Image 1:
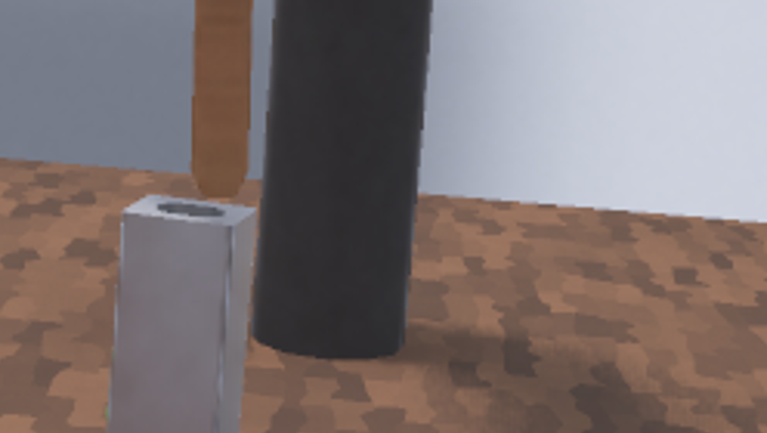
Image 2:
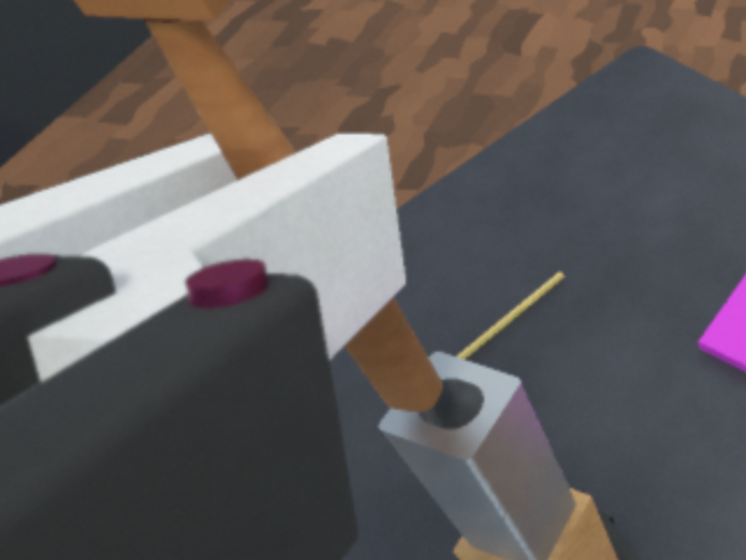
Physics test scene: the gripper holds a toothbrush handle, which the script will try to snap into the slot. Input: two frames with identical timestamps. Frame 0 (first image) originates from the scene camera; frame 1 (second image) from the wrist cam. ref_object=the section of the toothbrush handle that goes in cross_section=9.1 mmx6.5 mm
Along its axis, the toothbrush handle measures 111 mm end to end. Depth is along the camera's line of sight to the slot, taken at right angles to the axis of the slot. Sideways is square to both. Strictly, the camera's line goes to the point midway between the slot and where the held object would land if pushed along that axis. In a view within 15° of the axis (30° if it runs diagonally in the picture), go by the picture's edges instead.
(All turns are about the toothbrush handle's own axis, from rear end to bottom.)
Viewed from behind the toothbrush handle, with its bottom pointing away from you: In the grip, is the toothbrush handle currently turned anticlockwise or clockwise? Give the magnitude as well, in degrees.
4° anticlockwise
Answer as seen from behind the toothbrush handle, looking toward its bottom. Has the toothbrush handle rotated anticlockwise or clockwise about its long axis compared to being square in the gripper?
Anticlockwise
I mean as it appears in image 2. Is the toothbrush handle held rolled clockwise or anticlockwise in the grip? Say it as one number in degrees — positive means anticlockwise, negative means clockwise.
+4
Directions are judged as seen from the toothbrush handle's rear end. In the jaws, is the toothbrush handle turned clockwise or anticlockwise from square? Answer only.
Anticlockwise
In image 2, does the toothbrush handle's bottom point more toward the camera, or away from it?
Away
